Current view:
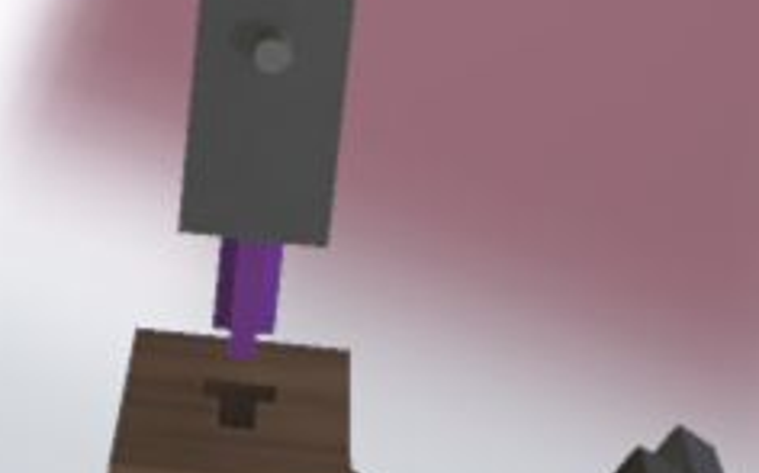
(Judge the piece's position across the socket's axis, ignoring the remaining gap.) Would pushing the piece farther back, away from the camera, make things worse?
Yes
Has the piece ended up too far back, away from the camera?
Yes
